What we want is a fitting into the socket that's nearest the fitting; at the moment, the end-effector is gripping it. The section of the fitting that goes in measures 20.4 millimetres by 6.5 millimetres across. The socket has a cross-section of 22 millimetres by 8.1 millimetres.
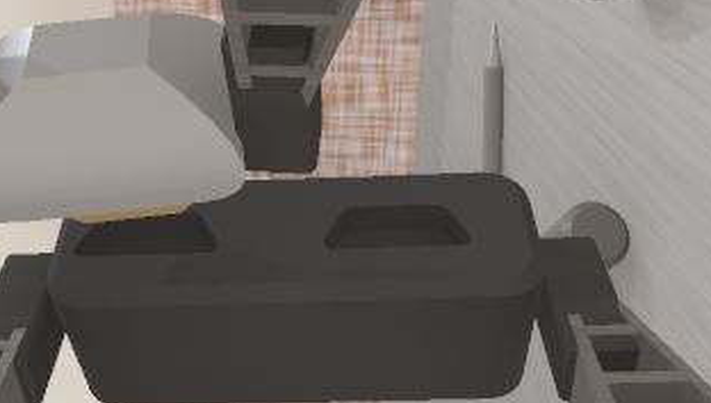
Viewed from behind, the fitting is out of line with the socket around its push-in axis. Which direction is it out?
Counterclockwise
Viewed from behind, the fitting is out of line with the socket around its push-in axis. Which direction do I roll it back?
Clockwise
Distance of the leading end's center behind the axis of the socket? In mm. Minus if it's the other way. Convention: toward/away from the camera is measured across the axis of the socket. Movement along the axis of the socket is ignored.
0.9
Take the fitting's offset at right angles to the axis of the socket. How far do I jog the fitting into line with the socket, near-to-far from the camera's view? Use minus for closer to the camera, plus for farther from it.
-0.9 mm
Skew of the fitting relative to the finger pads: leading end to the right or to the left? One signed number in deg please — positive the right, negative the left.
1
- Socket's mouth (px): (147, 233)
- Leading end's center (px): (133, 206)
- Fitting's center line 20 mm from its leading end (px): (105, 106)
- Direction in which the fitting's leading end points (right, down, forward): [0.06, 0.75, 0.66]
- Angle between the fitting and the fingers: 6°
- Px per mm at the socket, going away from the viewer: 4.9
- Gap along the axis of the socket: 5.8 mm
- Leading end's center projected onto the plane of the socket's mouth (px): (140, 231)
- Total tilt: 0°
